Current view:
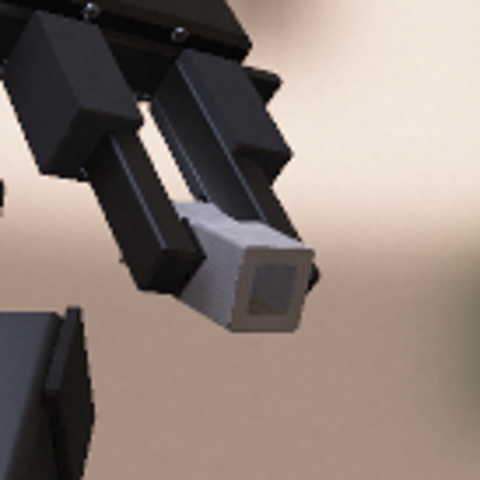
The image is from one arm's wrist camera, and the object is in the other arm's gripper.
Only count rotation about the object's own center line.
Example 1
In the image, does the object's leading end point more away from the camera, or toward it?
toward
